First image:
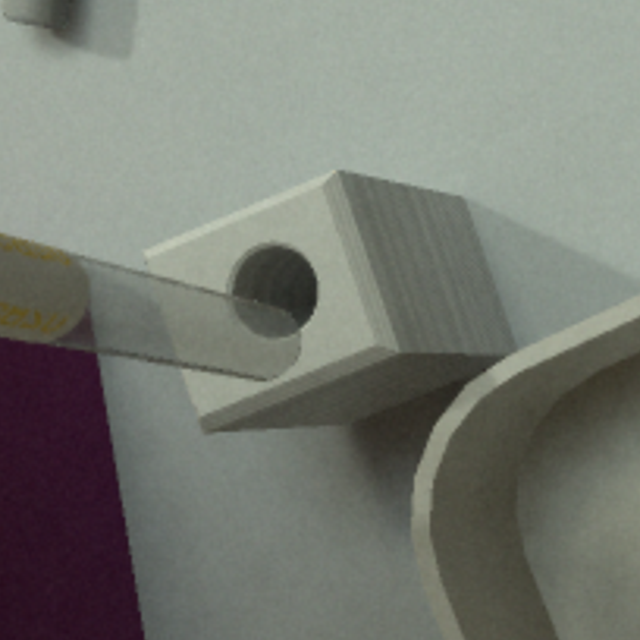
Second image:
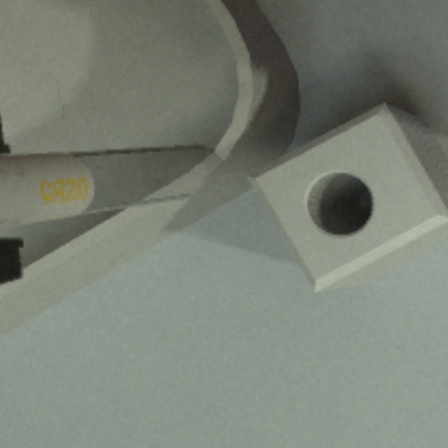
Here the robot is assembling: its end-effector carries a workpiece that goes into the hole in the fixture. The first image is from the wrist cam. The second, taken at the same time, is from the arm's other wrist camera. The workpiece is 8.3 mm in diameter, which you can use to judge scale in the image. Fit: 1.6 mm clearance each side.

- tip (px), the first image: [268, 344]
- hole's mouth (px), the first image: [272, 292]
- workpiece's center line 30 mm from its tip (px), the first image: [84, 303]
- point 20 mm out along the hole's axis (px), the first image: [159, 283]
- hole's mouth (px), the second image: [339, 203]
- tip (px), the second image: [201, 169]
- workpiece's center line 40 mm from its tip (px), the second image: [36, 187]
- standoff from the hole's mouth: 21.1 mm
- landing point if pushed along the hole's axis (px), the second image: [253, 176]
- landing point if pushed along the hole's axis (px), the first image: [377, 347]
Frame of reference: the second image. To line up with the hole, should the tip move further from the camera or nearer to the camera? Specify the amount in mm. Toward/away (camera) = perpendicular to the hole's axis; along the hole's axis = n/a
nearer, 15.3 mm
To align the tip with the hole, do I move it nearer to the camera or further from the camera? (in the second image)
nearer
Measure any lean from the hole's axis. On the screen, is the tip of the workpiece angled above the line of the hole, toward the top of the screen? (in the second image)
Yes
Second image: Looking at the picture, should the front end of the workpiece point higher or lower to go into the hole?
lower
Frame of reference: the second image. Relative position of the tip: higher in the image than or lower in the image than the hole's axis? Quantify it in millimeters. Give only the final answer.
higher, 3.1 mm
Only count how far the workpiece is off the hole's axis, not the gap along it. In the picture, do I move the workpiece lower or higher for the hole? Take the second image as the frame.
Move it lower in the picture.
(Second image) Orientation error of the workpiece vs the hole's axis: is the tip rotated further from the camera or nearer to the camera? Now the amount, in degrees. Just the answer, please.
nearer, 3°
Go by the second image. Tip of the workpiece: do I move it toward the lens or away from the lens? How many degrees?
Away from the lens, 3°
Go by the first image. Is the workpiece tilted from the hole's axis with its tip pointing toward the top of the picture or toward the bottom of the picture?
down
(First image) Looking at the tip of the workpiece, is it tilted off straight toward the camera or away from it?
Away
